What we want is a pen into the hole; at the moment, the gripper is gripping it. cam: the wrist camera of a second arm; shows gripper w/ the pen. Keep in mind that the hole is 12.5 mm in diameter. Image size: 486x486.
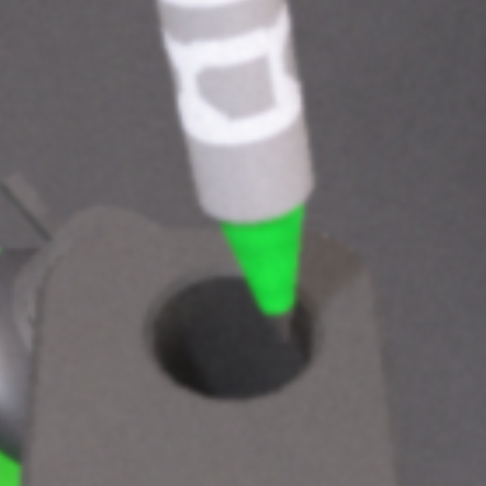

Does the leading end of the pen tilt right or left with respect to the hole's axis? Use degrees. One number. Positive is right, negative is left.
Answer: 9
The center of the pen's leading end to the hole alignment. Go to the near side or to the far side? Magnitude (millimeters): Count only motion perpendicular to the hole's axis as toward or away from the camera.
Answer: far side, 2 mm
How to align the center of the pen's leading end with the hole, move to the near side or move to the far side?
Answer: far side
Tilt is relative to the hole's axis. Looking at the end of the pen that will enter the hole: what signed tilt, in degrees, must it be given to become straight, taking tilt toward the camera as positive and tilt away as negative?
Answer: -10°
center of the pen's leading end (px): [283, 338]
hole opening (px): [233, 329]
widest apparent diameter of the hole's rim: 164 px
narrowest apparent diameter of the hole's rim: 124 px
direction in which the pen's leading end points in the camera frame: [0.17, 0.80, 0.58]
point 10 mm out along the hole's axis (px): [233, 238]
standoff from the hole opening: 1 mm
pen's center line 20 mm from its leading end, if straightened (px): [290, 139]
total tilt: 14°
